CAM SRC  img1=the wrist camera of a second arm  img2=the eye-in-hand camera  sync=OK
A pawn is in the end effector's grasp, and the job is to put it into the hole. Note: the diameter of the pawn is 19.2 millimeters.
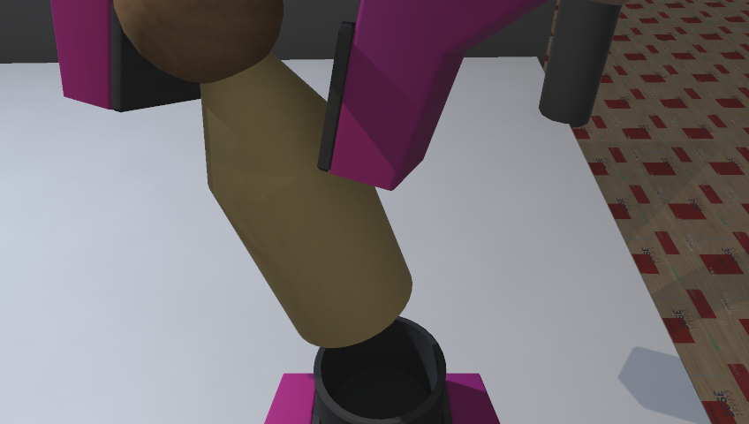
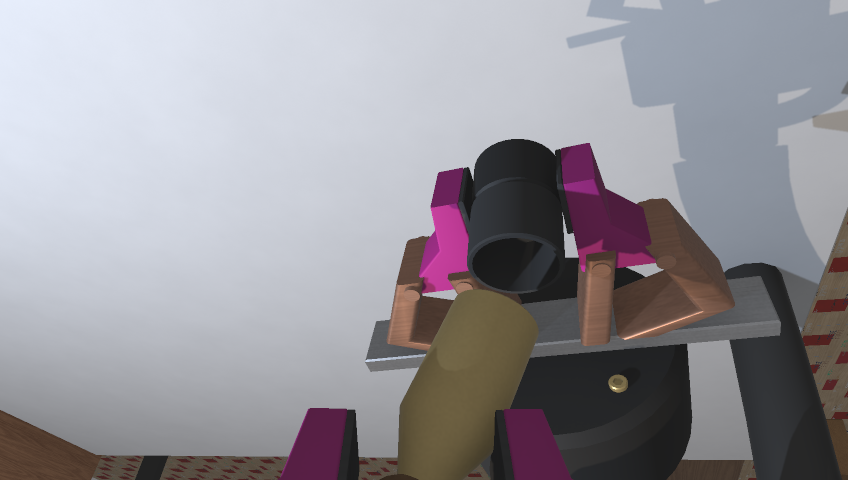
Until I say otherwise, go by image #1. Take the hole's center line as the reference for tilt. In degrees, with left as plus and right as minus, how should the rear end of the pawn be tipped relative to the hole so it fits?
-18°

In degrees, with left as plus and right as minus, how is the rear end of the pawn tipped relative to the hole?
+18°

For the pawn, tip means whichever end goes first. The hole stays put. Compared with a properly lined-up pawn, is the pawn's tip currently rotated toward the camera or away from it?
The tip is rotated 6° toward the camera.

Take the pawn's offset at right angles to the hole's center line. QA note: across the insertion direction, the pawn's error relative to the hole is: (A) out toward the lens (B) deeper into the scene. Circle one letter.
B

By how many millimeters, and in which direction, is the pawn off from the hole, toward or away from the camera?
2 mm away from the camera
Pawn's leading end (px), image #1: (353, 299)
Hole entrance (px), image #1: (379, 364)
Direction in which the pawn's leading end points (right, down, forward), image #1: [0.33, 0.79, 0.52]
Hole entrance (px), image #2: (515, 266)
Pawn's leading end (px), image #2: (496, 317)
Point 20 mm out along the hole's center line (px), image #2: (514, 342)
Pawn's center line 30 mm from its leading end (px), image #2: (438, 444)
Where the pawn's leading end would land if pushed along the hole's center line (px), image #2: (497, 264)
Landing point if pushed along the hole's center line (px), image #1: (357, 356)
